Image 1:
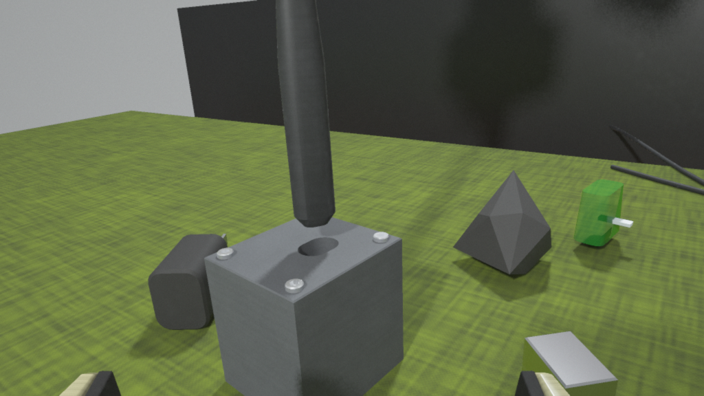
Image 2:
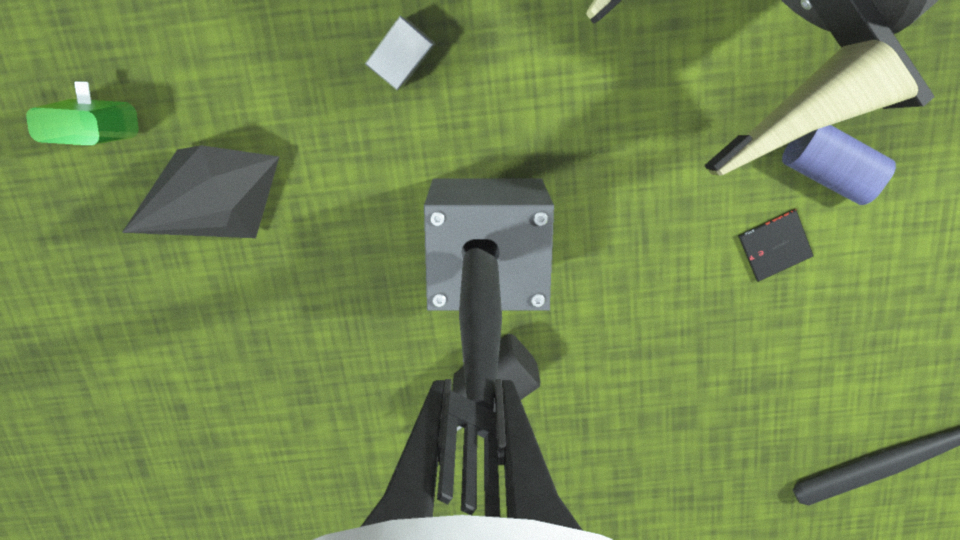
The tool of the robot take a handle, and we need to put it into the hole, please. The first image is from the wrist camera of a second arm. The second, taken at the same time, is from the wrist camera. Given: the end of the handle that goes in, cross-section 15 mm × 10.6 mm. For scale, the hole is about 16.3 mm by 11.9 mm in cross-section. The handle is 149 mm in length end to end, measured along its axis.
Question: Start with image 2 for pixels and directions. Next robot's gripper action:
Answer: Twist the handle 30 degrees anticlockwise, as seen from its tail end. Then guide it straight in.
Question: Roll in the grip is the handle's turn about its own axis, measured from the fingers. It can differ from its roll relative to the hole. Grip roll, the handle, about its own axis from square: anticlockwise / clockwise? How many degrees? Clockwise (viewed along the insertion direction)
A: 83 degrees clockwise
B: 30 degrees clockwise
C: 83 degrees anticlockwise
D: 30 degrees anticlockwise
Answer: B
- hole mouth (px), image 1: (318, 246)
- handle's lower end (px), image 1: (315, 223)
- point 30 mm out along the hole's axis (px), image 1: (311, 167)
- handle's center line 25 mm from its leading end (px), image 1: (309, 155)
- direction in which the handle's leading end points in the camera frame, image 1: [0.06, 0.94, 0.34]
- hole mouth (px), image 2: (480, 252)
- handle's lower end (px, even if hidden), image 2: (480, 259)
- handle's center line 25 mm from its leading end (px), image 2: (480, 282)
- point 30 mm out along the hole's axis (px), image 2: (480, 276)
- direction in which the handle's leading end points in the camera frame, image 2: [0.00, -0.35, 0.94]
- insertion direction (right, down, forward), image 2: [0.00, -0.34, 0.94]
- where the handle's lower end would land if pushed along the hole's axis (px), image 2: (480, 253)
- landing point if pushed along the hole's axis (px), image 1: (317, 245)
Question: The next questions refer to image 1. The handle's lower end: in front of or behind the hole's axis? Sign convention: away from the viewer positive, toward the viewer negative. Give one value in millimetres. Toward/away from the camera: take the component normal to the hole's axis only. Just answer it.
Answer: 0
